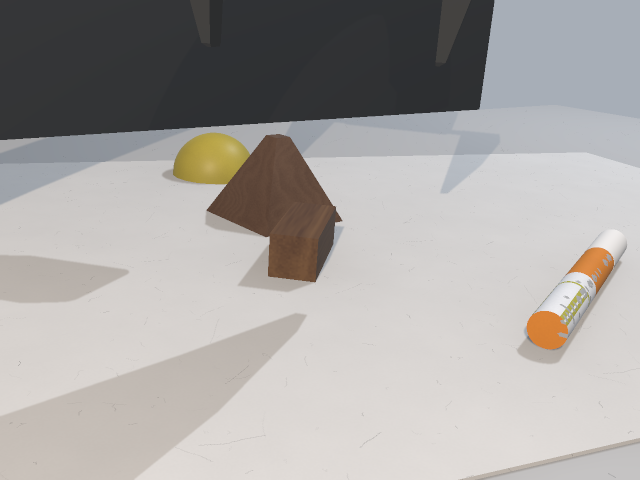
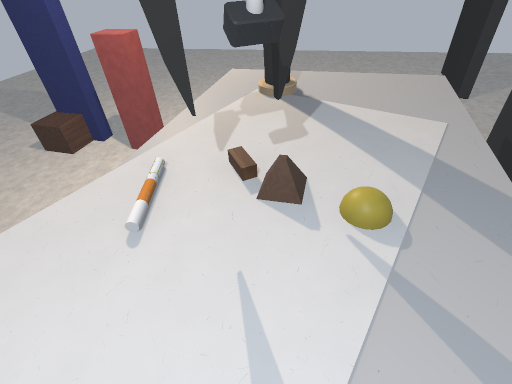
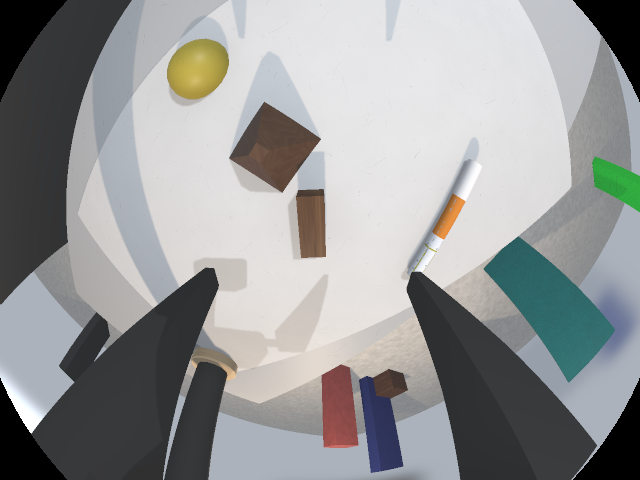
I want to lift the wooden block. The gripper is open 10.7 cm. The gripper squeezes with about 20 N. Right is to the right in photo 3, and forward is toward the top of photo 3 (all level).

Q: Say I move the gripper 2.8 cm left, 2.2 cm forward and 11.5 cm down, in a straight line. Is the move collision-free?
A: No.

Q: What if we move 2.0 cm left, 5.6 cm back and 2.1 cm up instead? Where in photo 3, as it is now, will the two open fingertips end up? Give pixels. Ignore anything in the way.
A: (205, 358) and (367, 368)

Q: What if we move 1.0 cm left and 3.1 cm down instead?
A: (220, 248) and (378, 251)

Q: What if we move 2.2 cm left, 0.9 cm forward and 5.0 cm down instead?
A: (213, 225) and (357, 227)

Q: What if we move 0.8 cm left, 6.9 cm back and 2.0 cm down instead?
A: (239, 328) and (370, 331)

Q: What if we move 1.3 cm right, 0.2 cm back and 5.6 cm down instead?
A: (259, 233) and (397, 236)

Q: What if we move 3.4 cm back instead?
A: (231, 318) and (396, 320)

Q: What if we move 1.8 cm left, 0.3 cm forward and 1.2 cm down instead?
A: (197, 259) and (374, 264)

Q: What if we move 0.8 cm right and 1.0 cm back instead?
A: (233, 291) and (416, 292)
